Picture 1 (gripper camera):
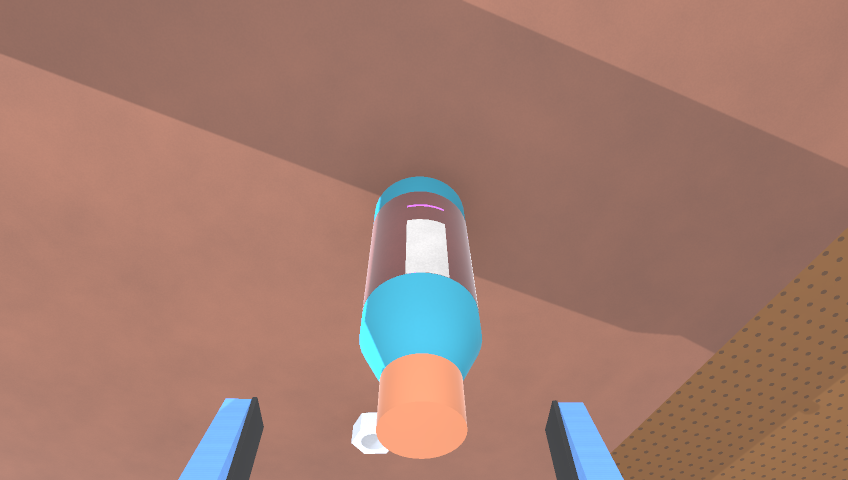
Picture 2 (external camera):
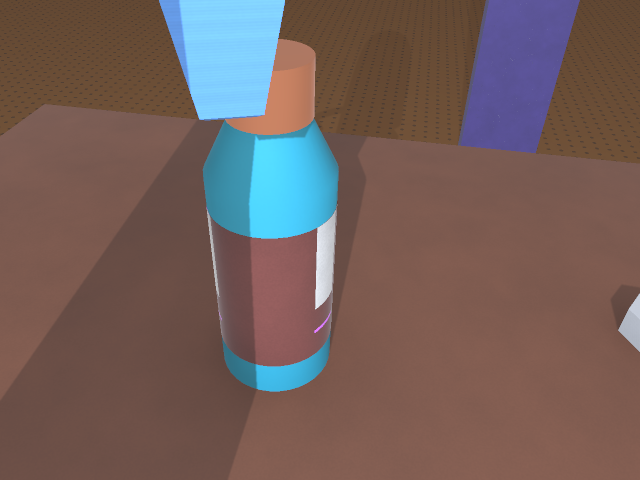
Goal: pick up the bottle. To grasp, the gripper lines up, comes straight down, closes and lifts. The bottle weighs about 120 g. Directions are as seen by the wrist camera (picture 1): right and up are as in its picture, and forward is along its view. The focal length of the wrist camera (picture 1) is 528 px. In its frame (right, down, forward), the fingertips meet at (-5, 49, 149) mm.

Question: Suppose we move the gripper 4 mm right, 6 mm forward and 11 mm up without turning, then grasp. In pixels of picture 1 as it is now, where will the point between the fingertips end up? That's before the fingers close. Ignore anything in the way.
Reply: (419, 367)

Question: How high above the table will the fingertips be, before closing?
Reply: 120 mm

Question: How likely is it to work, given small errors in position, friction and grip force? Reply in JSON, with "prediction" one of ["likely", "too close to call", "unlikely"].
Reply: {"prediction": "unlikely"}

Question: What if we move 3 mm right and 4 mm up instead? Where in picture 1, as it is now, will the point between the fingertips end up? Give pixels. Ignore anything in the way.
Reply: (416, 400)

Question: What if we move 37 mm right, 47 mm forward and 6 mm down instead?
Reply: (508, 387)
